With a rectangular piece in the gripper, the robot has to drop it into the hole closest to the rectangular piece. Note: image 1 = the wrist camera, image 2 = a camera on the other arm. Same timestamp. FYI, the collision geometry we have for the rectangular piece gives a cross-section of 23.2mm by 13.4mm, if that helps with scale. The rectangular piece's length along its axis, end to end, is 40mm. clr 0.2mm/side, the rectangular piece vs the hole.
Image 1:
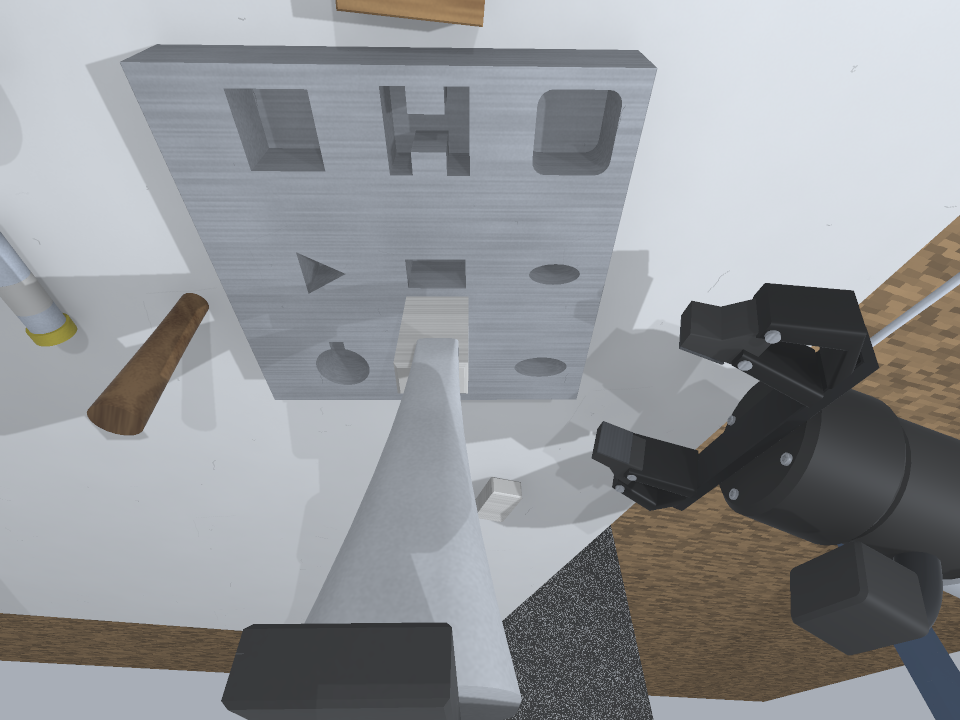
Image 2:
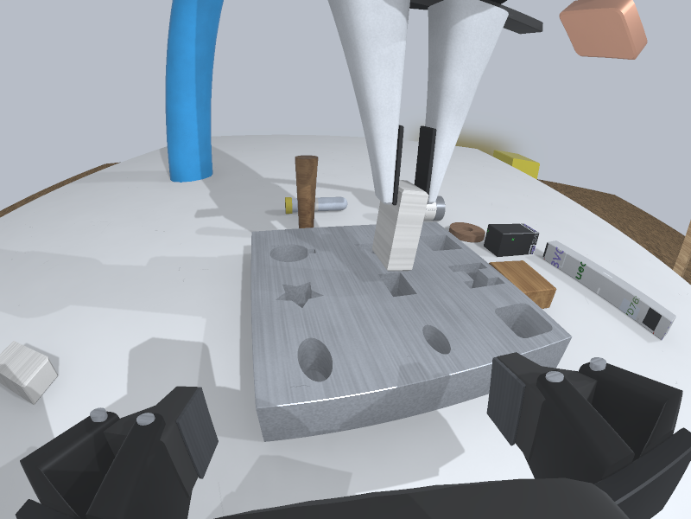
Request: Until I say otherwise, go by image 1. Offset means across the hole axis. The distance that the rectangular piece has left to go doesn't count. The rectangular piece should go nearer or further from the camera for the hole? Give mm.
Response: Nearer, 6 mm.
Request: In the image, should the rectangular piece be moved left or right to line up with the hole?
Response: Left
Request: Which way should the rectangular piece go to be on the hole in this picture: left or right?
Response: left
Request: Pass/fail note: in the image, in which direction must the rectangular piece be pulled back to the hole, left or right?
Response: Left
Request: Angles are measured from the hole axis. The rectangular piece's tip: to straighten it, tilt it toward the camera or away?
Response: Toward, by 4.8°.
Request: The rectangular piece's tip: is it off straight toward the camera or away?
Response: Away, by 4.8°.
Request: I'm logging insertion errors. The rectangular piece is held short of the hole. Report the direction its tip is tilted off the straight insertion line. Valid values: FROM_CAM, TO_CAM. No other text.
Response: FROM_CAM
